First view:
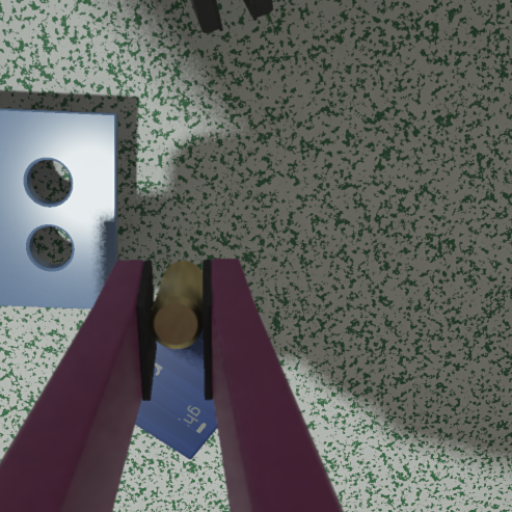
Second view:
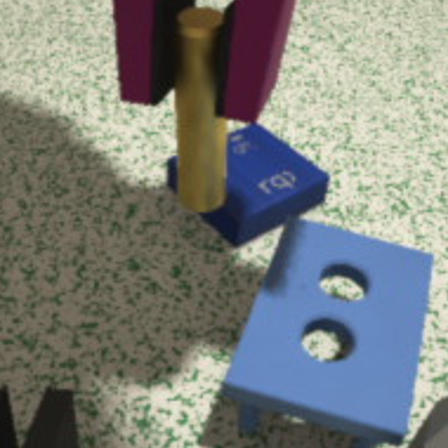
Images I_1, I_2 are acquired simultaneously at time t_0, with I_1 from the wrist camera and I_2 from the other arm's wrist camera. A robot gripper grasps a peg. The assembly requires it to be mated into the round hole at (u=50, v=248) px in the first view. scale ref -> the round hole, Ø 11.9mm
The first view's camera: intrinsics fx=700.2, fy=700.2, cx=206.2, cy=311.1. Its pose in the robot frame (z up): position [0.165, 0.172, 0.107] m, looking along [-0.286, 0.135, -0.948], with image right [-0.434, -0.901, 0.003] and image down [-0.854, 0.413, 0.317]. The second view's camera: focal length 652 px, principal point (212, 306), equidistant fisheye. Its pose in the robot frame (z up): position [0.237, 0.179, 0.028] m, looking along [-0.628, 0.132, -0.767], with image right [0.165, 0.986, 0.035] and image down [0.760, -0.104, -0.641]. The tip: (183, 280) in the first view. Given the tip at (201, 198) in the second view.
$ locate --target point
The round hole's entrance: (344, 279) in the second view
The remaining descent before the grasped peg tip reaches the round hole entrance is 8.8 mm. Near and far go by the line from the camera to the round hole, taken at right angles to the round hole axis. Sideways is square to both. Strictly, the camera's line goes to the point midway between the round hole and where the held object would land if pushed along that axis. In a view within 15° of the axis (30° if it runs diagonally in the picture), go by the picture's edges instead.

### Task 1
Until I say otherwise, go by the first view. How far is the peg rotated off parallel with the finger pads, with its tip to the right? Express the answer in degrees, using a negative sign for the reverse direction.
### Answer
0
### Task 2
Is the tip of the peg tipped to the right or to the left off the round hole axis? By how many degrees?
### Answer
3° right
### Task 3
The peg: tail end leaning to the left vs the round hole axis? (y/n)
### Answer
yes
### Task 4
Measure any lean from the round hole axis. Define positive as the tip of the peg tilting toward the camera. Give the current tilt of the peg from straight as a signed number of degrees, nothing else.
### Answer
-5
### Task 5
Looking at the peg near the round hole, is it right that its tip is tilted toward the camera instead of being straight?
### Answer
No
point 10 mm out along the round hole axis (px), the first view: (42, 257)
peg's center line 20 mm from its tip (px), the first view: (180, 295)
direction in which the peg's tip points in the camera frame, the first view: [0.00, -0.22, 0.98]
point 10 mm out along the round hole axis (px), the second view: (352, 249)
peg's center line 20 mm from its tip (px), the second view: (201, 134)
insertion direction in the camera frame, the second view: [-0.04, 0.64, 0.77]
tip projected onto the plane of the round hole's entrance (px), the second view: (200, 225)
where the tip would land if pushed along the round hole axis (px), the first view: (184, 271)
